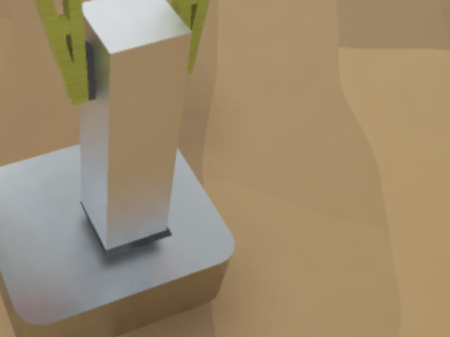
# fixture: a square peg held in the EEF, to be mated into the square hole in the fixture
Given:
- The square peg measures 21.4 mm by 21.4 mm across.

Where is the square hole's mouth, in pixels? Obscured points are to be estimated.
(125, 218)

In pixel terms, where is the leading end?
(123, 215)

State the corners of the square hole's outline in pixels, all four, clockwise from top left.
(79, 201), (142, 182), (172, 235), (106, 257)

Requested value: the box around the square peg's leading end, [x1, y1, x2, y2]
[81, 183, 166, 250]

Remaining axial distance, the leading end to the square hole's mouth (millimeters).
5 mm

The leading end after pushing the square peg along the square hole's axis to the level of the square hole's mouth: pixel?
(122, 224)

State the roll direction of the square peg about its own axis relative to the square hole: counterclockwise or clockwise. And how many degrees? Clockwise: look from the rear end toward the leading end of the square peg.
0°

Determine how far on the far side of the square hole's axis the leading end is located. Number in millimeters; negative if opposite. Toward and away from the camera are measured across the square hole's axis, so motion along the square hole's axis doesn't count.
-3

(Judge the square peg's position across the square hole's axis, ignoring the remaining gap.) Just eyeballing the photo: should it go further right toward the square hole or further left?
It should go further right.

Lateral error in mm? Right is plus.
-1 mm

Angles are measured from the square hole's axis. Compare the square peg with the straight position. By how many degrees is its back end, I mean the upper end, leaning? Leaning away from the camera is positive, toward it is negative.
+3°
